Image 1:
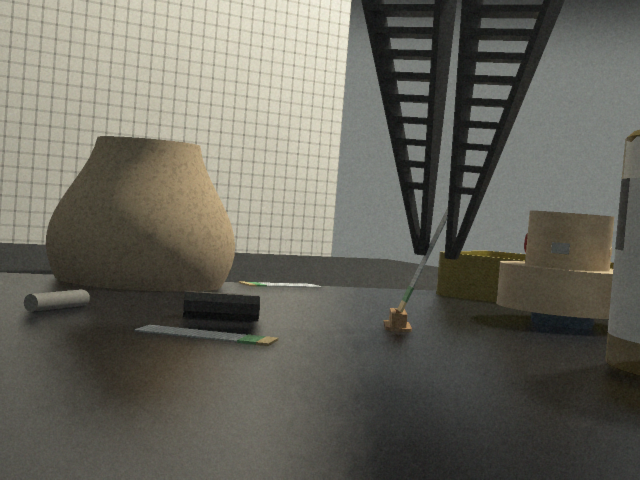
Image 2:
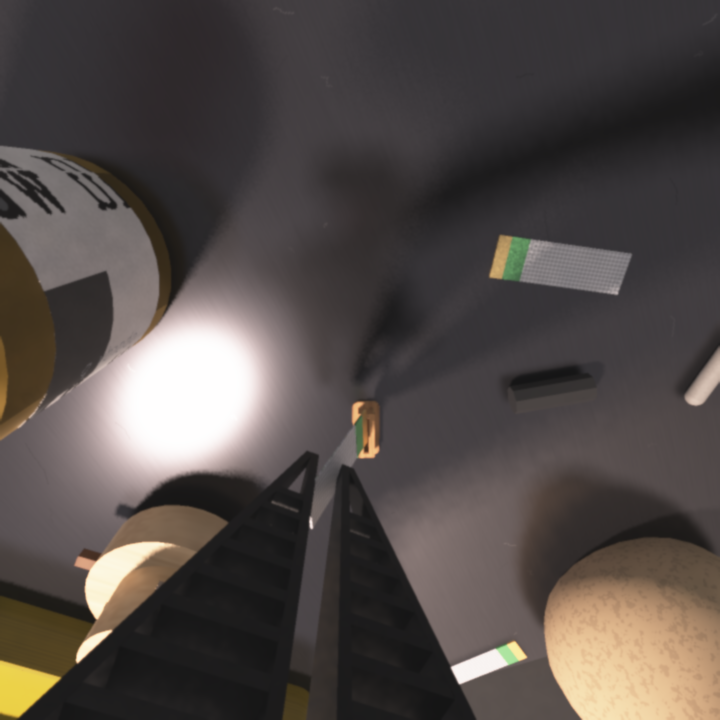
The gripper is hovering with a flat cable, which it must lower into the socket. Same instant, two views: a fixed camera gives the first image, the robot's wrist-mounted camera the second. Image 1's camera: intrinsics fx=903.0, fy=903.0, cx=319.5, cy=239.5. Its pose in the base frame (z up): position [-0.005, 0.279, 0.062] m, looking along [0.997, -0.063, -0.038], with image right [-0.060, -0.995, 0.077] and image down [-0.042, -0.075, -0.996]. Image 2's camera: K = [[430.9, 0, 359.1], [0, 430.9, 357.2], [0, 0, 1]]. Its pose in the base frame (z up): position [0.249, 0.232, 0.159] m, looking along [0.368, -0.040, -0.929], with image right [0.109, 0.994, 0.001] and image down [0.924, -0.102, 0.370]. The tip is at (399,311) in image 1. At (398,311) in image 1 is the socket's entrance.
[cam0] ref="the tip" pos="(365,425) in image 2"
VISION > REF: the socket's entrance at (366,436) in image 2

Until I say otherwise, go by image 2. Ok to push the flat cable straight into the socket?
No. Swing the flat cable's tail end 22 degrees to the right and 3 degrees nearer to the camera, pivoting on its tip. Move the flat cable 4.7 mm further from the camera. Then slide it straight in.

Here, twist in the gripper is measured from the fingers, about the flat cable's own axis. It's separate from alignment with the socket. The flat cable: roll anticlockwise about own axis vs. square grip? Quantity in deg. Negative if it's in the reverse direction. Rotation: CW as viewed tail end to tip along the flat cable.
27

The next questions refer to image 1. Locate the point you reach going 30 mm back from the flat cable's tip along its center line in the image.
(434,238)

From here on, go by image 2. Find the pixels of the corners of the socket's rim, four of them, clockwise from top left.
(363,419), (368,418), (368,453), (363,453)

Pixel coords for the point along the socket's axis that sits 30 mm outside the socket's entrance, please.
(367,490)

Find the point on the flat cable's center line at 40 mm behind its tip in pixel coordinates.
(315,501)

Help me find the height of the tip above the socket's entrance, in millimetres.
0.6 mm

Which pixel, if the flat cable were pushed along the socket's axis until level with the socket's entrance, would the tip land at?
(365,424)

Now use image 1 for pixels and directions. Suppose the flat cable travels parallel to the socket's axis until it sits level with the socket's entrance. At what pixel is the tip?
(399,312)

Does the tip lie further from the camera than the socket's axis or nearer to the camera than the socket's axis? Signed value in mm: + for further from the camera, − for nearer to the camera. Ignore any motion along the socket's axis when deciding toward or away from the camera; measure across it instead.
-4.7

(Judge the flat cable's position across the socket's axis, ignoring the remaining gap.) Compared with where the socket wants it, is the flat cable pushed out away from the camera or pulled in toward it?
Pulled in
